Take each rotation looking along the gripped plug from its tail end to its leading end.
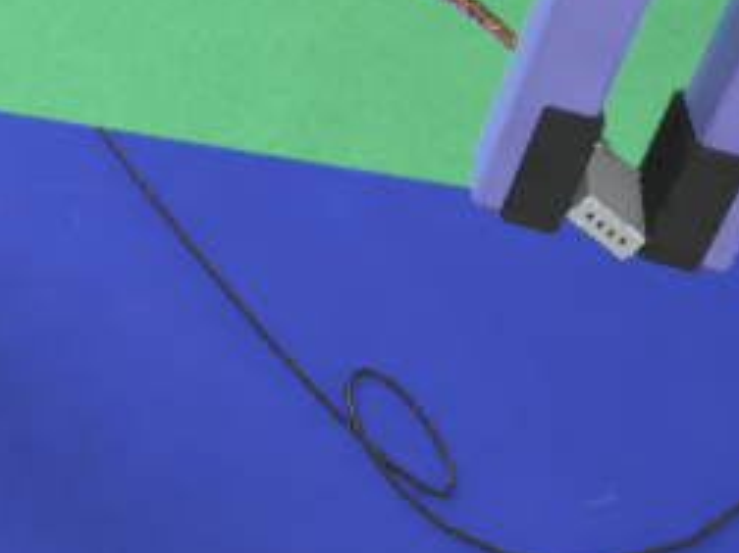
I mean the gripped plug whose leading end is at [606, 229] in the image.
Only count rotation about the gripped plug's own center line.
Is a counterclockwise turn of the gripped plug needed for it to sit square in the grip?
no
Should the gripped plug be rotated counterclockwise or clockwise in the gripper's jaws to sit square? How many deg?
24° clockwise
